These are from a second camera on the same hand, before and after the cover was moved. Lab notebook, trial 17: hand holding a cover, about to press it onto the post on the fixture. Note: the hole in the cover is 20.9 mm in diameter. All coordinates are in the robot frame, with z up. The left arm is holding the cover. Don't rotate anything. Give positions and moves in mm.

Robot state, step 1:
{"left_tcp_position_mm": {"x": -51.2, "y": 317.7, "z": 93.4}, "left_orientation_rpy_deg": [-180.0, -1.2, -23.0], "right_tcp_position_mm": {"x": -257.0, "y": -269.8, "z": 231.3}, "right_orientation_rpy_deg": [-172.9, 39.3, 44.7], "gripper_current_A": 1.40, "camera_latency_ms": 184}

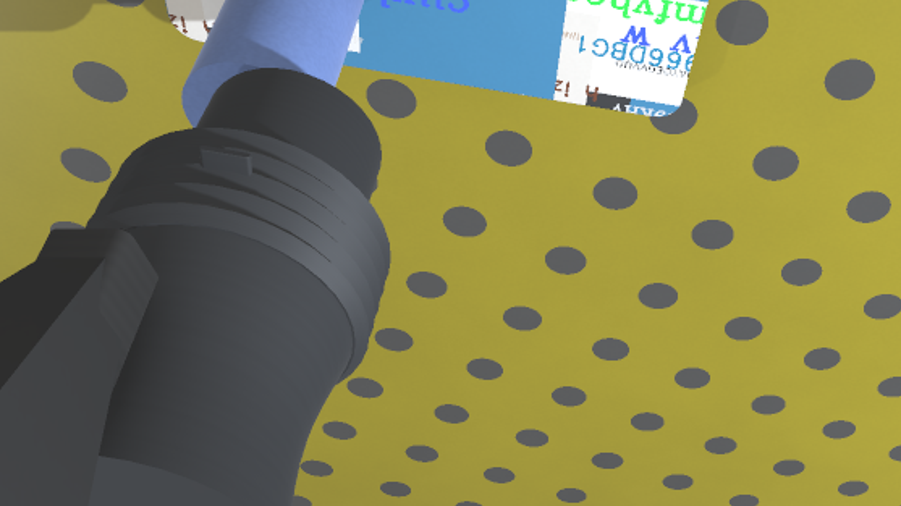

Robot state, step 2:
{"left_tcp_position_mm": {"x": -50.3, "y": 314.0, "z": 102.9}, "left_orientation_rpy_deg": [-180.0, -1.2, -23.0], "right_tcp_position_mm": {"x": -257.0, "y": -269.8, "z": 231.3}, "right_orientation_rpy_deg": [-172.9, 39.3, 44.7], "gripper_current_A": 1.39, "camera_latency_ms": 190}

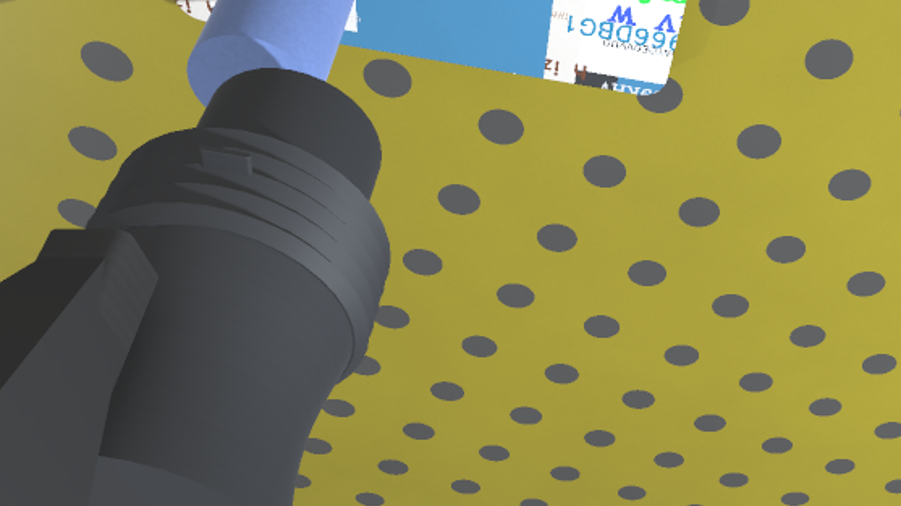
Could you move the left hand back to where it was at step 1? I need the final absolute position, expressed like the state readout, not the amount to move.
{"x": -51.2, "y": 317.7, "z": 93.4}

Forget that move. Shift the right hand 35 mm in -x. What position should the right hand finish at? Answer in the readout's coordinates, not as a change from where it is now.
{"x": -292.0, "y": -269.8, "z": 231.3}

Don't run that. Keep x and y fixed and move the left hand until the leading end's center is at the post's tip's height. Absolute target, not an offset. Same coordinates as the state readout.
{"x": -50.3, "y": 314.0, "z": 90.5}
